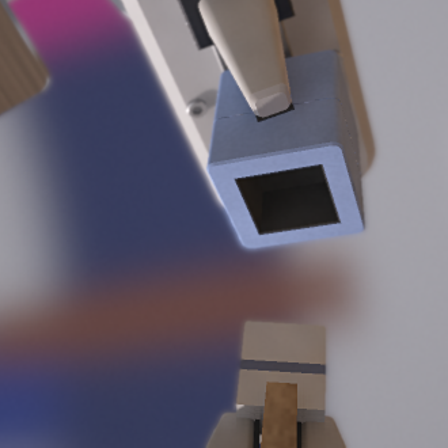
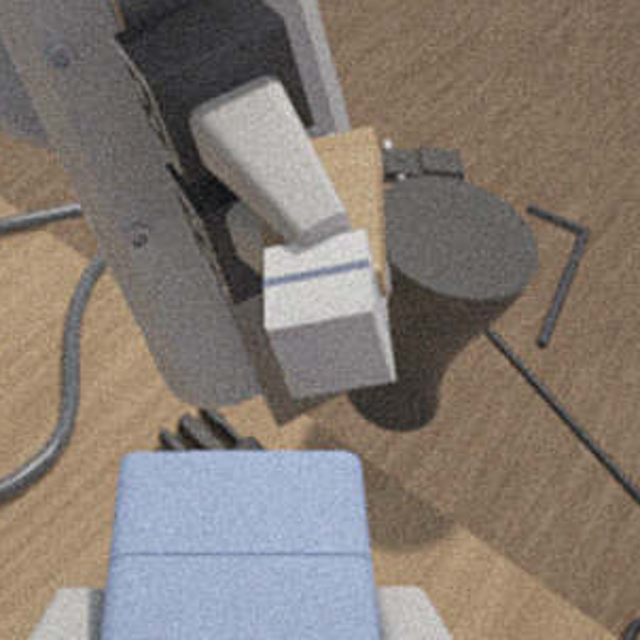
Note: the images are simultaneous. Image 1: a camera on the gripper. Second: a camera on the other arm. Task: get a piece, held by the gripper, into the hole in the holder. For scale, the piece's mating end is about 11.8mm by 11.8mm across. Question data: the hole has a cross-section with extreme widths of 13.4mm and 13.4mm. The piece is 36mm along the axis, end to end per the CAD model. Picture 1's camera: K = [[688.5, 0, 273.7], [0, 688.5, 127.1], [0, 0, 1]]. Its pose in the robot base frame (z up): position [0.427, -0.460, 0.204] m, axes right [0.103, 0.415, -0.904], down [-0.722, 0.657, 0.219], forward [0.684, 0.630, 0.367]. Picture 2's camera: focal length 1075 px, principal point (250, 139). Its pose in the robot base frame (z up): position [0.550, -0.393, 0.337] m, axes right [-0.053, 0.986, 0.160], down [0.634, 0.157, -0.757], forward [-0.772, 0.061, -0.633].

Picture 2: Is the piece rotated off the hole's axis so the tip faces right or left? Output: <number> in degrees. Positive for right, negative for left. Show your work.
Tip at (331, 356)
30 mm back along its center line: (319, 183)
If it were straight, that would be at (315, 189)
The difference has a component of 4.2 px right
At about 7.64 px/mm, that's 4.2 / 7.64 = 0.5 mm
Its tail end leans asin(0.5 / 30) = 1° that way, so its tip points left
Final answer: -1
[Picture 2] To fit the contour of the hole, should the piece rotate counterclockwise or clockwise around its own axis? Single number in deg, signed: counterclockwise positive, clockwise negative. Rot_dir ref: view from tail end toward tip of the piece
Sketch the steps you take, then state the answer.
Across its tip, its midline runs from (281, 365) to (382, 347)
Matched to the hole, that would run from (279, 355) to (383, 356)
So it's rolled about 16° clockwise
Final answer: 16
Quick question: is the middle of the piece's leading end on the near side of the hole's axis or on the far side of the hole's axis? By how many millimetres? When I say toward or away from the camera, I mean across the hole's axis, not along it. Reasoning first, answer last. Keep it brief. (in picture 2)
Picture 2: tip at (331, 356), hole at (240, 524)
Picture 1: tip at (284, 342), hole at (289, 201)
Let g be the gap along the axis, d the offset away from picture 2's camera, and s the offset to the right in picture 2
s ≈ 10.0 mm
In picture 2 it looks 17.1 mm out along the axis: 0.81 g - 0.59 d + 0.03 s = 17.1
In picture 1 it looks -0.2 mm across the axis (right is positive): 0.98 d + 0.21 s = -0.2
Solving: g = 19.0 mm, d = -2.3 mm
Final answer: 2.3 mm to the near side
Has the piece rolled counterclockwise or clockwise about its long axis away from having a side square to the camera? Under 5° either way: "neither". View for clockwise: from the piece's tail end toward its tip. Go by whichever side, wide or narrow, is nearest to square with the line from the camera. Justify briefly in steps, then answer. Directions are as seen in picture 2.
Across its tip, its midline runs from (281, 365) to (382, 347)
Square to the camera, that would run from (279, 359) to (383, 353)
So it's rolled about 10° clockwise
Final answer: Clockwise
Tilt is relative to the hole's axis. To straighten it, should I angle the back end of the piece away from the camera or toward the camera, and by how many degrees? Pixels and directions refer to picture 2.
Away from the camera, 2 degrees
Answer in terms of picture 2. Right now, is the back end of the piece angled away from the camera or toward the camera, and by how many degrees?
Toward the camera, 2 degrees
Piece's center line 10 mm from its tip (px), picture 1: (281, 408)
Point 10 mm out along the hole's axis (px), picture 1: (287, 251)
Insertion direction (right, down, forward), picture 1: [0.03, -0.67, 0.74]
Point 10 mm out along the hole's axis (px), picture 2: (240, 440)
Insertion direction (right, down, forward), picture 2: [0.01, 0.56, -0.83]
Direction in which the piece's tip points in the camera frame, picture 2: [-0.01, 0.59, -0.81]
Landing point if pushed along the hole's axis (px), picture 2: (345, 505)
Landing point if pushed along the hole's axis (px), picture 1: (287, 242)
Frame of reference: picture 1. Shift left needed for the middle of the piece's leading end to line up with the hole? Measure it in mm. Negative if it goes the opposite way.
-0.2
